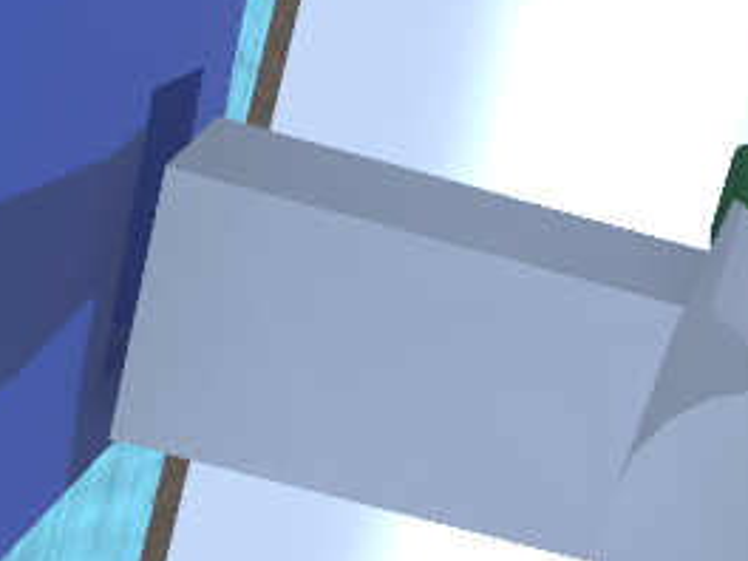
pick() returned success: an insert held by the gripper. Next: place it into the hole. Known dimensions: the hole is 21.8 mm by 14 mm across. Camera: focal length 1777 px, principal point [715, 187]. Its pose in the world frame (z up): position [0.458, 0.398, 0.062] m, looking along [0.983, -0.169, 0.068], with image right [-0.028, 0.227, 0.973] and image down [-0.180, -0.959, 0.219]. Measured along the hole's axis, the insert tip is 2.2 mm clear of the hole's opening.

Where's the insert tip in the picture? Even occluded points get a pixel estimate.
[165, 273]
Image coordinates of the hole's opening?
[154, 219]
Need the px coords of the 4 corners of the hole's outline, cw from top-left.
[153, 89], [204, 66], [155, 332], [100, 383]
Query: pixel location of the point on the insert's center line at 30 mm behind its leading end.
[562, 379]
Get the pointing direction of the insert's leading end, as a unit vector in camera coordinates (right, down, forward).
[-0.96, -0.27, -0.08]
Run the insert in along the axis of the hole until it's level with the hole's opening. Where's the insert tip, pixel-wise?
[135, 266]
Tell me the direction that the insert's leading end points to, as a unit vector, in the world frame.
[-0.01, 0.05, -1.00]
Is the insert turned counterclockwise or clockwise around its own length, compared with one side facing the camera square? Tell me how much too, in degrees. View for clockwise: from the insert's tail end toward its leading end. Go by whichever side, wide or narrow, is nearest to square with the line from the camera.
Counterclockwise, 23.7°
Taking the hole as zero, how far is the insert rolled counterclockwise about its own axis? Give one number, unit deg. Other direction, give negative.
6.9
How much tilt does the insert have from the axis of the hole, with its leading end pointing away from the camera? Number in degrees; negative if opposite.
-1.1
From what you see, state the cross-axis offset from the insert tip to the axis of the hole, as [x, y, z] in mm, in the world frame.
[3.0, 3.0, 0.0]
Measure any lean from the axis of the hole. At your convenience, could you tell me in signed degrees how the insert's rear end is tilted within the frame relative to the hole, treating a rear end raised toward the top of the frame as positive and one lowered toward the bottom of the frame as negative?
-2.7°
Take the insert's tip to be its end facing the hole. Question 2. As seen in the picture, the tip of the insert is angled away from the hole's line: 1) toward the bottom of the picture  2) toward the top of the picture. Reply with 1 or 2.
2
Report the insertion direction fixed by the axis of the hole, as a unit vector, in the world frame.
[0.00, 0.00, -1.00]
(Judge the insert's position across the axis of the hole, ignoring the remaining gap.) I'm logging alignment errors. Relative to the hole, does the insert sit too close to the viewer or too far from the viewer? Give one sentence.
It sits too close to the viewer.
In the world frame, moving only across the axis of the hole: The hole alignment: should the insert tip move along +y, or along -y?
+y
